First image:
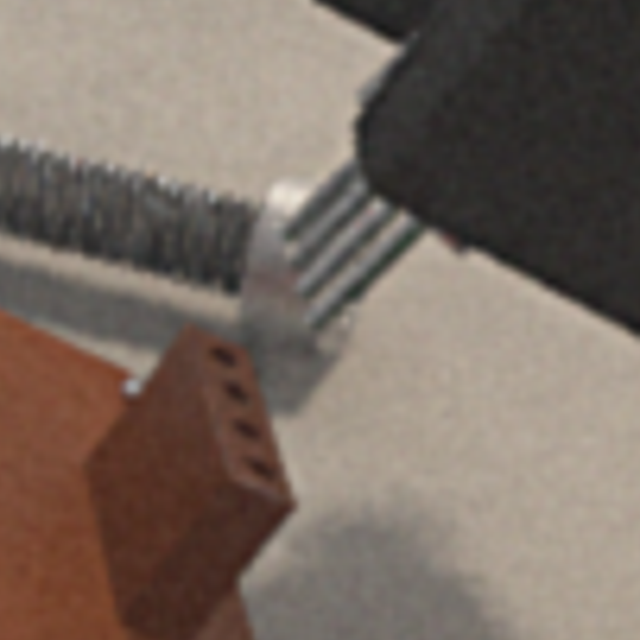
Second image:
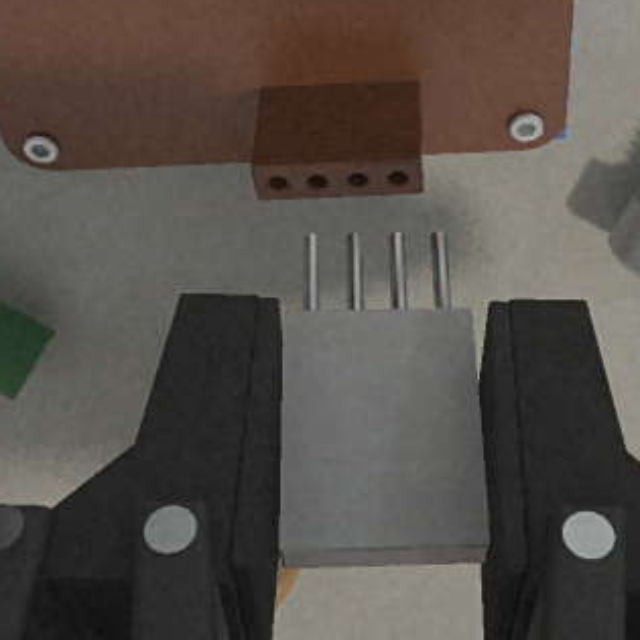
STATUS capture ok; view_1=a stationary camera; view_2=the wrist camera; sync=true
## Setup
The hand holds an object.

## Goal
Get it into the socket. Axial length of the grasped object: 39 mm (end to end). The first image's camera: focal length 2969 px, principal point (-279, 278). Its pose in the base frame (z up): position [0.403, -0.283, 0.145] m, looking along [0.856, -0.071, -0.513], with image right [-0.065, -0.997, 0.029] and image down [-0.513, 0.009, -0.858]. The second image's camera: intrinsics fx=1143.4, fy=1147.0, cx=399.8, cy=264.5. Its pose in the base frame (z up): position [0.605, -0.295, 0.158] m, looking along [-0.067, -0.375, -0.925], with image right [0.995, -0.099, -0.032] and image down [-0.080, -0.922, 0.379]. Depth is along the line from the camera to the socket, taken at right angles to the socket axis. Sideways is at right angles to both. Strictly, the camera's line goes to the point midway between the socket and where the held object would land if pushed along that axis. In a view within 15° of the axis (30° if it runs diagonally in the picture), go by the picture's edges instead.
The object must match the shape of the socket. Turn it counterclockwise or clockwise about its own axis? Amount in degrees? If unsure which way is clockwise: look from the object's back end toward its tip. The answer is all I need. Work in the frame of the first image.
Counterclockwise, 4.9°
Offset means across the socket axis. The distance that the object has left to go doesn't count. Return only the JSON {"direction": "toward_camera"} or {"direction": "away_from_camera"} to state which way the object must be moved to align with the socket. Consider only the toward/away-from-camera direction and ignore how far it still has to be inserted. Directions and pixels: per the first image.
{"direction": "toward_camera"}
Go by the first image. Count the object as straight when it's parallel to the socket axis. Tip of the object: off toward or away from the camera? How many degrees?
Toward, 6.2°
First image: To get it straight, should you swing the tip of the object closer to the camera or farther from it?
farther
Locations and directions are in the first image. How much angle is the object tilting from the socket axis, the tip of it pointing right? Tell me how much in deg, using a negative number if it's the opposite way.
-8.3
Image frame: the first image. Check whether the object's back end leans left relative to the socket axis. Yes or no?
No
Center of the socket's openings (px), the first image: (241, 408)
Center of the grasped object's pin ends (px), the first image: (299, 279)
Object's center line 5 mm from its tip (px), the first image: (345, 233)
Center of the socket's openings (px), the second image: (337, 182)
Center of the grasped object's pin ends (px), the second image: (375, 237)
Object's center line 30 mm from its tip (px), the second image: (382, 475)
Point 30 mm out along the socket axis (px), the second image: (326, 378)
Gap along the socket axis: 9.6 mm
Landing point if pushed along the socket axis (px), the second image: (376, 180)
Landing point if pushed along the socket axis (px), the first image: (229, 373)
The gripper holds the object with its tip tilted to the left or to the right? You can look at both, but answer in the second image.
The tip is tilted to the left.
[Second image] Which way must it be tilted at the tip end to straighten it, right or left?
right
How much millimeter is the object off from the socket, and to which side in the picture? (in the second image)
4.9 mm to the right
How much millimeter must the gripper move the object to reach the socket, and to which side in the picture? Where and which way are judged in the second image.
4.9 mm to the left
